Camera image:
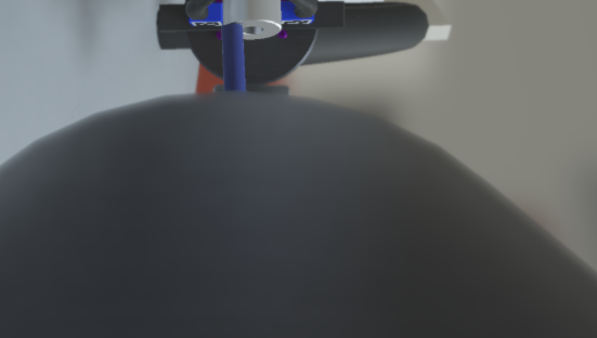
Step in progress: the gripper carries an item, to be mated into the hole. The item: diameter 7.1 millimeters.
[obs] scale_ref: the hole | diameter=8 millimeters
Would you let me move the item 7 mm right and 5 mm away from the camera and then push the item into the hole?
Yes. It's already straight, so go ahead.

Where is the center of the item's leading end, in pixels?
[232, 27]

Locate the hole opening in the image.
[252, 30]

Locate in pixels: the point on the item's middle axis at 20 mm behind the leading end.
[234, 86]

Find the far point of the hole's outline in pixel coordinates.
[251, 34]

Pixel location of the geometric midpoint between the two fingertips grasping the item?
[236, 128]

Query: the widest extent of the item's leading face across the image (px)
21 px

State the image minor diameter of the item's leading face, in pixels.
7 px

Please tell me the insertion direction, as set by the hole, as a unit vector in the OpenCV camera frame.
[-0.01, -0.99, 0.14]

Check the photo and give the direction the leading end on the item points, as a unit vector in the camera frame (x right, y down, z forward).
[-0.04, -0.99, 0.12]

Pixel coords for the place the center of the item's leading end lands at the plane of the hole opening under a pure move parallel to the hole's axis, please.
[232, 26]
